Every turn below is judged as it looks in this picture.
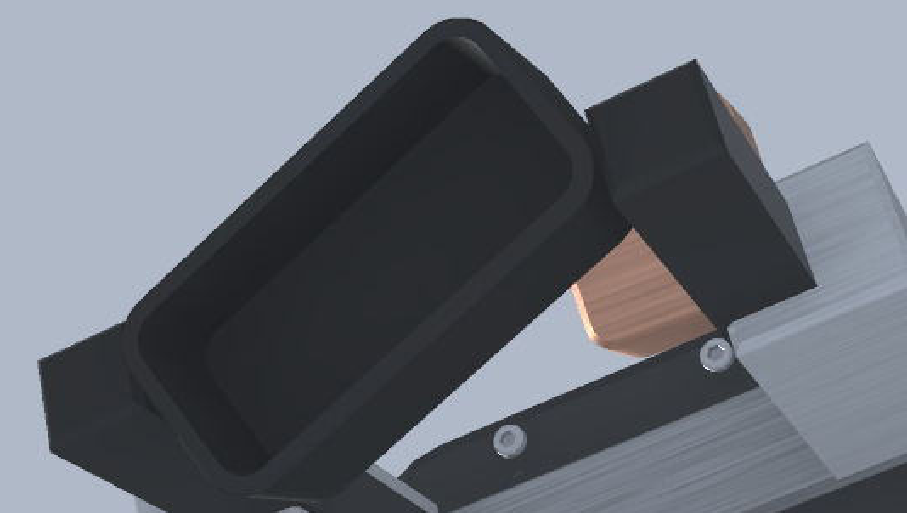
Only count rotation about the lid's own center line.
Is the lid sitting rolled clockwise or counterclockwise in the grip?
counterclockwise
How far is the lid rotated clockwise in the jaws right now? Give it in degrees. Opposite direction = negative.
-19
